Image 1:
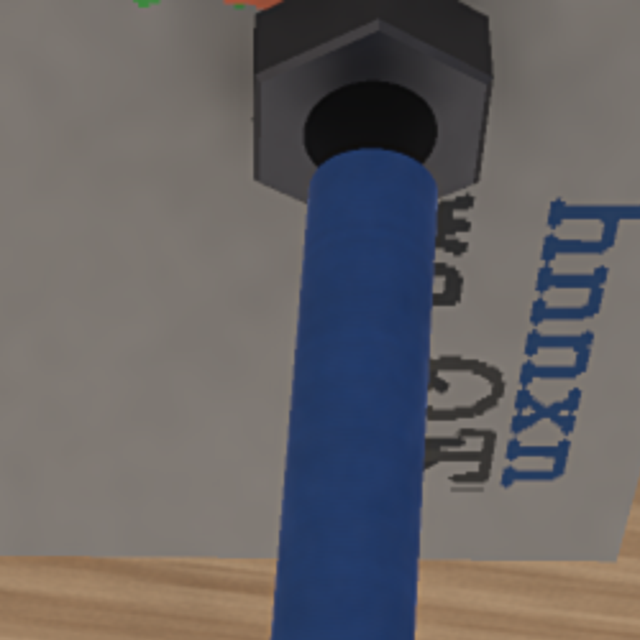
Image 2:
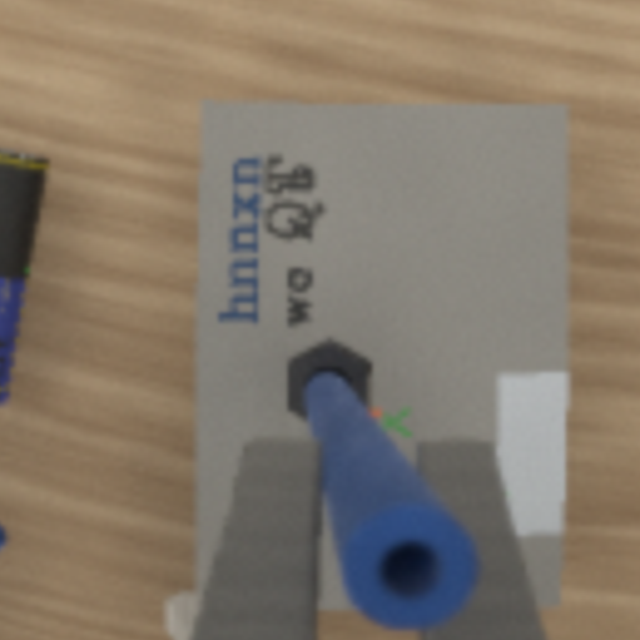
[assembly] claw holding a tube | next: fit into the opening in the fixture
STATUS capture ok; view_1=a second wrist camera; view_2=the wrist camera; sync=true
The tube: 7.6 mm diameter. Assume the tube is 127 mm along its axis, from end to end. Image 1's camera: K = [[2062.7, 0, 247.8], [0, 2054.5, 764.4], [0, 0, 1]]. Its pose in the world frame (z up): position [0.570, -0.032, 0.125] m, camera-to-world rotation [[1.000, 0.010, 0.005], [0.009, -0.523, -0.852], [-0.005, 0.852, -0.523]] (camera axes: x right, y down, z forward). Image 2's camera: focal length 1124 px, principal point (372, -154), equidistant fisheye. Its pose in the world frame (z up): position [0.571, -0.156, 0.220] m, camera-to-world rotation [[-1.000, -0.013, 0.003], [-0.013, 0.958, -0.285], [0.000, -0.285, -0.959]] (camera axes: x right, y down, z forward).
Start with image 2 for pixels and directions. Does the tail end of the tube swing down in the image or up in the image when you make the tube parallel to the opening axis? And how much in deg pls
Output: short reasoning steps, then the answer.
Leading end at (327, 395)
50 mm back along its center line: (342, 427)
If it were straight, that would be at (311, 473)
The difference has a component of 45.1 px up in the image
At about 7.66 px/mm, that's 45.1 / 7.66 = 5.9 mm
Its tail end leans asin(5.9 / 50) = 7° that way, so its leading end points down in the image
So: 7° down

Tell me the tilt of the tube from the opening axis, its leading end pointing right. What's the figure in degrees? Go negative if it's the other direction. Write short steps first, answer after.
Leading end at (327, 395)
50 mm back along its center line: (342, 427)
If it were straight, that would be at (311, 473)
The difference has a component of 30.7 px right
At about 8.29 px/mm, that's 30.7 / 8.29 = 3.7 mm
Its tail end leans asin(3.7 / 50) = 4° that way, so its leading end points left
So: -4
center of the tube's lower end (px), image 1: (373, 193)
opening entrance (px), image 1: (370, 134)
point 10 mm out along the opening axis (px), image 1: (374, 254)
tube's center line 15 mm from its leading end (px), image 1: (358, 404)
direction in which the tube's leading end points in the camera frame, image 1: [0.08, -0.91, 0.42]
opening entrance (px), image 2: (328, 389)
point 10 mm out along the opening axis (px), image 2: (326, 400)
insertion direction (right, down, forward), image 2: [0.00, 0.29, 0.96]
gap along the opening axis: 5.2 mm
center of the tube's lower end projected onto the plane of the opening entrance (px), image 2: (328, 389)
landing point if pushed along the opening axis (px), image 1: (370, 133)

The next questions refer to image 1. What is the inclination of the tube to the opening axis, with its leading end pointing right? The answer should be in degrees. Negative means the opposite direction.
5

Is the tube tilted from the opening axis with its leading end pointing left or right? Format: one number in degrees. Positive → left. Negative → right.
-5
